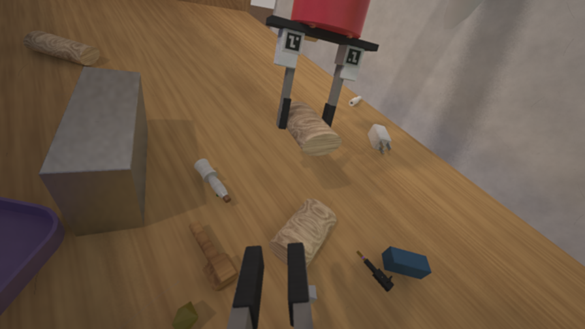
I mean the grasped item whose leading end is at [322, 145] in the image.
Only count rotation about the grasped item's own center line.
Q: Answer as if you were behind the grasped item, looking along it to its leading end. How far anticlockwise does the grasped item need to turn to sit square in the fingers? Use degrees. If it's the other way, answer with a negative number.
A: 8
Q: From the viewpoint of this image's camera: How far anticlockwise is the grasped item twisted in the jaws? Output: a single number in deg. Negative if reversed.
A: 8
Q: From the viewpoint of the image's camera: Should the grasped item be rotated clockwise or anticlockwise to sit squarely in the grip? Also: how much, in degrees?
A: Clockwise, 8 degrees
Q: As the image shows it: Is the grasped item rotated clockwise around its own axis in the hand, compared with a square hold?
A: No
